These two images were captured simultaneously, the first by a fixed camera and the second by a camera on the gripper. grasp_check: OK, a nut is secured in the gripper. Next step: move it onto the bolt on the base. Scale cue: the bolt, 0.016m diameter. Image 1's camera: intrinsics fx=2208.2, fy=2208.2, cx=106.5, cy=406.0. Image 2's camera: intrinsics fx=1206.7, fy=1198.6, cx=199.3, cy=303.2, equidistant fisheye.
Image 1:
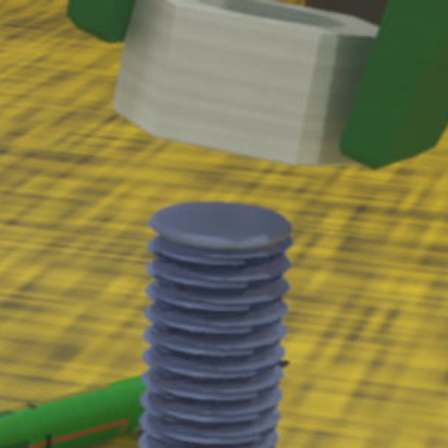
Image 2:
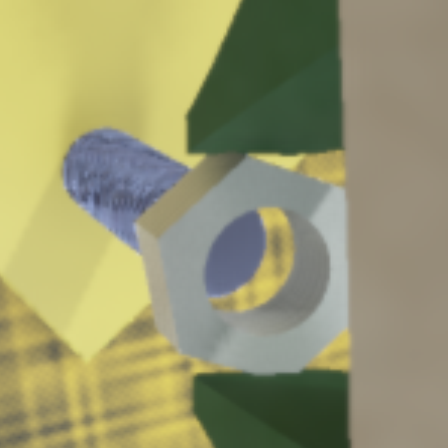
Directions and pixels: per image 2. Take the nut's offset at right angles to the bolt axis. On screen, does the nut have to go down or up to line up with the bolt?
Down

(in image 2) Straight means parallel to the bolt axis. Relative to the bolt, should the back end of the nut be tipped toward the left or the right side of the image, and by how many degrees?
Toward the right side, 7 degrees

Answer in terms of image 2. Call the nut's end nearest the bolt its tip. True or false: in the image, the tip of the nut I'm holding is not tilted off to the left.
True

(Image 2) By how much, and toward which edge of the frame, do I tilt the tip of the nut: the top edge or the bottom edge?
5° toward the top edge

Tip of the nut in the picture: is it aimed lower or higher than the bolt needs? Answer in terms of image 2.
lower

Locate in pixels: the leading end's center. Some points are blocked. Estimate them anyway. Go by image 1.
(244, 137)

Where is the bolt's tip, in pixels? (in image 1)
(221, 219)

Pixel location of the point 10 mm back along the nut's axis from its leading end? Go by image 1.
(262, 45)

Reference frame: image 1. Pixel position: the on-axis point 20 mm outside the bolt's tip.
(231, 35)

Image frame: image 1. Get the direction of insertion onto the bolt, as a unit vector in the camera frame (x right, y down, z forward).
[-0.04, 0.94, 0.35]

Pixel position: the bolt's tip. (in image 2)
(218, 246)

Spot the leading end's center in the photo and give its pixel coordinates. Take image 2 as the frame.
(236, 252)

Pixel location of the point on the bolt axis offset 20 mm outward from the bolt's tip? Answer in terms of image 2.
(279, 287)

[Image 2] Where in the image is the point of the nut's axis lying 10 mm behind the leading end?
(259, 266)

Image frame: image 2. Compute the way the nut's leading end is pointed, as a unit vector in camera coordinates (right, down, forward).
[-0.26, -0.22, 0.94]

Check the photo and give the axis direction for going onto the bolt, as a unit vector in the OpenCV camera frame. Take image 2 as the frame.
[-0.37, -0.30, 0.88]

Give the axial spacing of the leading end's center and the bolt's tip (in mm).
9 mm

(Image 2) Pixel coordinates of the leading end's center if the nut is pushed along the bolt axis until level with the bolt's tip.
(211, 235)

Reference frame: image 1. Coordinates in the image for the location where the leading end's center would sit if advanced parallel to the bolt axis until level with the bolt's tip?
(240, 218)

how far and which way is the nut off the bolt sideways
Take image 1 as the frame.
2 mm right

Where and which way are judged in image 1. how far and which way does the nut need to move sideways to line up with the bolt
2 mm left

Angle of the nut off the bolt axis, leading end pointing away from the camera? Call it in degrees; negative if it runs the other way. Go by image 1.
-5

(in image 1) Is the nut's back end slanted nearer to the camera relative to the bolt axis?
No
